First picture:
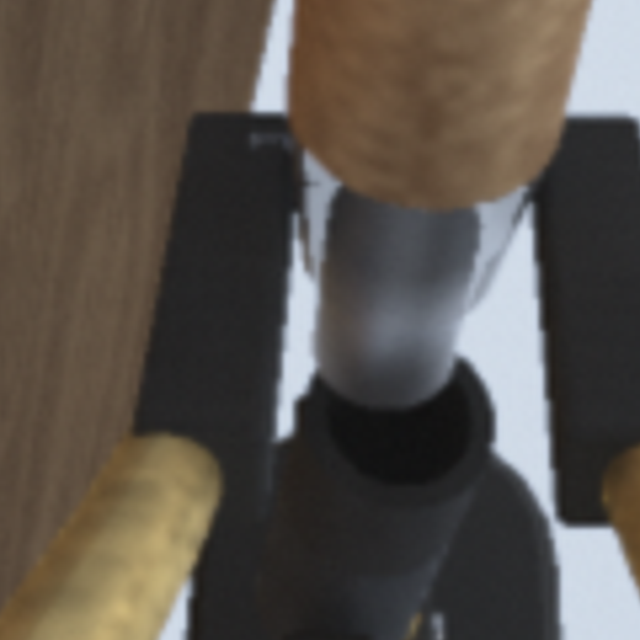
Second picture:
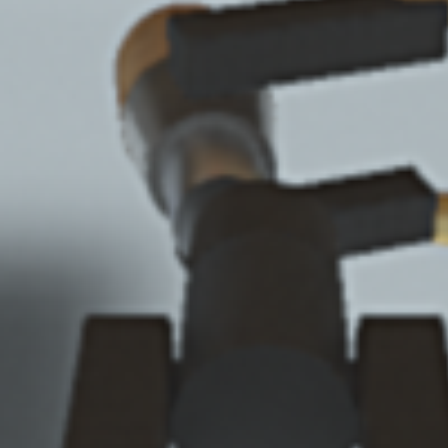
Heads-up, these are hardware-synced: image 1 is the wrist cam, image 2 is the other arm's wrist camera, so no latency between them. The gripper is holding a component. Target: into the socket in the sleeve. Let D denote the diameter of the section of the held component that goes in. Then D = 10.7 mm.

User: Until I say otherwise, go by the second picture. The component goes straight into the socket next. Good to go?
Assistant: Not yet. Tilt the component's back end 8° right and 3° away from the camera, pivoting on its tip. Shift the component 0.0040 m right and 0.0016 m away from the camera. Then guide it straight in.
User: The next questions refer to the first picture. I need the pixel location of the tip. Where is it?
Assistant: (382, 351)
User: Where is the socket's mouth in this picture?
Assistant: (400, 416)
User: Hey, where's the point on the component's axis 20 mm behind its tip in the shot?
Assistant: (412, 175)
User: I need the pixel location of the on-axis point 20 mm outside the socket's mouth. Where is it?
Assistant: (448, 281)
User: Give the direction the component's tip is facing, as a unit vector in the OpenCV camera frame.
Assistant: [-0.09, 0.70, 0.71]
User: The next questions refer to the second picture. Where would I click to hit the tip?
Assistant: (224, 222)
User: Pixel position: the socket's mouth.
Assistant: (264, 249)
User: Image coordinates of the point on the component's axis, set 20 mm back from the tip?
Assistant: (205, 146)
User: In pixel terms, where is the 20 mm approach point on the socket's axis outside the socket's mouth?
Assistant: (264, 179)
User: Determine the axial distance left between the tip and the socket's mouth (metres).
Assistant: 0.0025 m
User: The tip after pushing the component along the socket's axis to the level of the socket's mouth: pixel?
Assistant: (224, 232)
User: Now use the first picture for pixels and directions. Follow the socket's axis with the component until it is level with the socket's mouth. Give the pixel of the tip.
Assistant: (377, 367)
